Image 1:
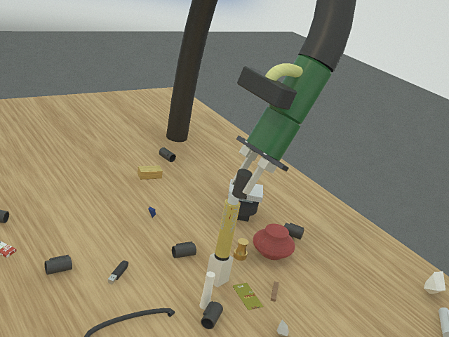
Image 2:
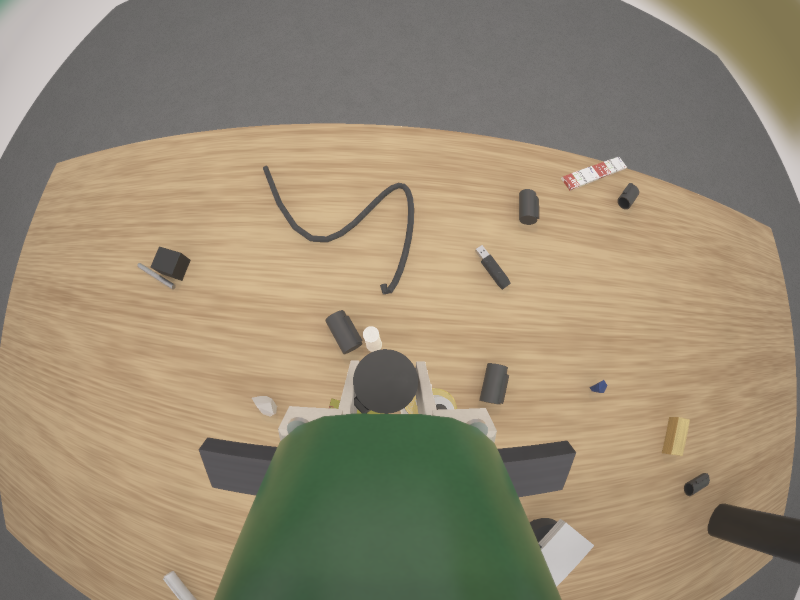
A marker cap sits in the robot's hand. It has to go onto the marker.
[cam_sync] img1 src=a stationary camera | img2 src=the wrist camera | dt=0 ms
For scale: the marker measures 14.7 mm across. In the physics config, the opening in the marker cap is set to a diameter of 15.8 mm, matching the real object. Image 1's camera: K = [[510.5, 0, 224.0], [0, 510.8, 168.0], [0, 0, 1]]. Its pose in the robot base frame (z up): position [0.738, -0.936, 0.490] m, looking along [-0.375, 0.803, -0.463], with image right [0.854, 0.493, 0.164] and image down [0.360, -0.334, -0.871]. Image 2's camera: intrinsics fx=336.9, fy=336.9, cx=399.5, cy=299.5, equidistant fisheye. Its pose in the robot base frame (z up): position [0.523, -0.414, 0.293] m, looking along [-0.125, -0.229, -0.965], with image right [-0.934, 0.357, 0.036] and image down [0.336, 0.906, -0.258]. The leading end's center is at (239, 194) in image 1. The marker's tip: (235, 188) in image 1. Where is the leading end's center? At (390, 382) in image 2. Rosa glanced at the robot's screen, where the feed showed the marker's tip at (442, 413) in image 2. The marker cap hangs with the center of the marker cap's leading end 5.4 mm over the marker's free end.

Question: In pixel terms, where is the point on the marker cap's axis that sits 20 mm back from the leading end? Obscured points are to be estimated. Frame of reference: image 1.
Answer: (242, 181)

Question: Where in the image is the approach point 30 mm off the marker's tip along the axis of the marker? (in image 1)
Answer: (239, 168)

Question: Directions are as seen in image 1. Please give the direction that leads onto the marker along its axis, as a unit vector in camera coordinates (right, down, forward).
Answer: [-0.16, 0.87, 0.46]

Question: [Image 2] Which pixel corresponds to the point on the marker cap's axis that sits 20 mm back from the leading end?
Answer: (387, 381)

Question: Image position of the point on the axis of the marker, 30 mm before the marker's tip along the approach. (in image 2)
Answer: (457, 420)

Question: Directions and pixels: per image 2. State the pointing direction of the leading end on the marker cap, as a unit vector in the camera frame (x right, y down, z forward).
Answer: [0.02, 0.25, 0.97]

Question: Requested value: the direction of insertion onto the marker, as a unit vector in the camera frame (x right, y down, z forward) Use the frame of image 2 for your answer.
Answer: [-0.04, 0.26, 0.97]

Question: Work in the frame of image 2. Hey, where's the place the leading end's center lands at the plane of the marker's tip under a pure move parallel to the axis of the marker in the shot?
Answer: (390, 382)

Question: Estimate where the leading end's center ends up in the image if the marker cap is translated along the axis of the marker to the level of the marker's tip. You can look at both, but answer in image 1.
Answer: (238, 198)

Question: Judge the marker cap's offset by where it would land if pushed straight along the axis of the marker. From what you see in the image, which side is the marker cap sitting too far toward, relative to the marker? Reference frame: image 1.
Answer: The right

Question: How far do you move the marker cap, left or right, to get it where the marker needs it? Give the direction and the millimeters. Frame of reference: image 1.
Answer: 6.2 mm left

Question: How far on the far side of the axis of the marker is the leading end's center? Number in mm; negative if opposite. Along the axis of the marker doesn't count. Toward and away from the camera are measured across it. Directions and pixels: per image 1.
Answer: -23.7

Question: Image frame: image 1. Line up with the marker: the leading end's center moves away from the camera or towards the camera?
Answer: away

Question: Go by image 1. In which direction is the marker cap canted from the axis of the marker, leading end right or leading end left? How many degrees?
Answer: 2 deg left

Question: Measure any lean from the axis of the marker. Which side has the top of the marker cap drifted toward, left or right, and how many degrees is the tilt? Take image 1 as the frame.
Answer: Right, 2°

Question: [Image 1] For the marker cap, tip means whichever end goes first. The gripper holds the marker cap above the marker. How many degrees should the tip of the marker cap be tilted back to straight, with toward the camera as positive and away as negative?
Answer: +2°

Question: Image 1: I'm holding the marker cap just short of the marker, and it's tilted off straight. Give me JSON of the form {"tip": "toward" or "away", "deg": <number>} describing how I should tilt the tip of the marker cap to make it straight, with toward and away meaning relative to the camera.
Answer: {"tip": "toward", "deg": 2}

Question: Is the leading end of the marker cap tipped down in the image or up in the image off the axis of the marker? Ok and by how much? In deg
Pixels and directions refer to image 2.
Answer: 0 deg
